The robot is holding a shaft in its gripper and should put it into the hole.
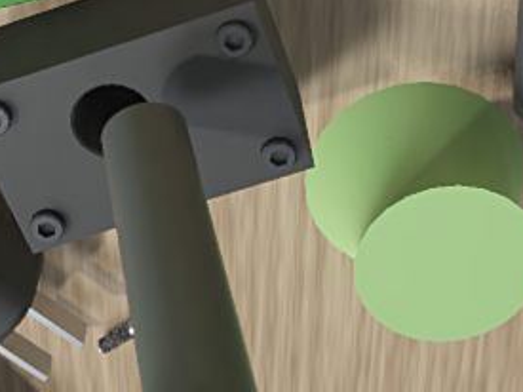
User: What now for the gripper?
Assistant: Tilt the shaft's tail end 14° left and 13° closer to the camera, pivoting on its tip. Move the shaft 0.6 cm left and 0.6 cm farther from the camera. Then push it straight in.
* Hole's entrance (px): (113, 121)
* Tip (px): (144, 133)
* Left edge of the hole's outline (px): (73, 115)
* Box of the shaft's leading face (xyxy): [101, 102, 186, 163]
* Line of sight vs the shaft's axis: 47°
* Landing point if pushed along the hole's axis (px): (148, 96)
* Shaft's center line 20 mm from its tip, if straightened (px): (136, 206)
